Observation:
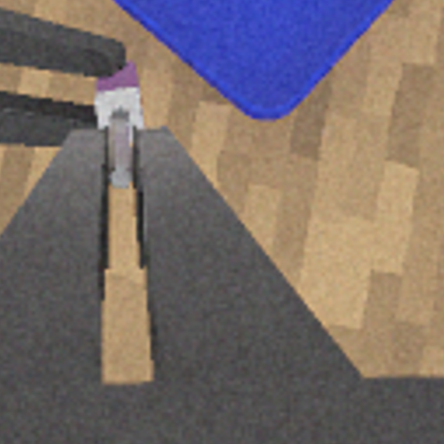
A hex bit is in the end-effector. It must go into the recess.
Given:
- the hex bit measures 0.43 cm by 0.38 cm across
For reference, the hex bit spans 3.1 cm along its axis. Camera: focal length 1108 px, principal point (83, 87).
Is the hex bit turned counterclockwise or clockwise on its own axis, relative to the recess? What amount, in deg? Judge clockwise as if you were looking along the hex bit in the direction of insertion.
Can't tell exactly from this view: probably between 16.0° clockwise and 24.0° counterclockwise. I'd look again from closer, or from another side.
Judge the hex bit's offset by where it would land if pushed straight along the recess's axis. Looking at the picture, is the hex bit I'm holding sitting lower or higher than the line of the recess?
higher
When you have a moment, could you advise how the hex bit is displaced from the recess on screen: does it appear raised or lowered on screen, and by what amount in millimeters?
Raised, 2.4 mm
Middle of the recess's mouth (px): (120, 119)
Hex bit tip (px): (119, 130)
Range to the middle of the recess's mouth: 22.8 cm
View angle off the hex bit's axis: 14.8°
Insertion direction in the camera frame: [0.02, -0.22, 0.98]
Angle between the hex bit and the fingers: 0.0°
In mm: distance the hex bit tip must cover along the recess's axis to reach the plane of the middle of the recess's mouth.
Unclear from nearly end-on: about 10 to 34 mm. A look from the side would help.
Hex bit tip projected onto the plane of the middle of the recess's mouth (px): (118, 108)
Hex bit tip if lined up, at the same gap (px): (121, 142)
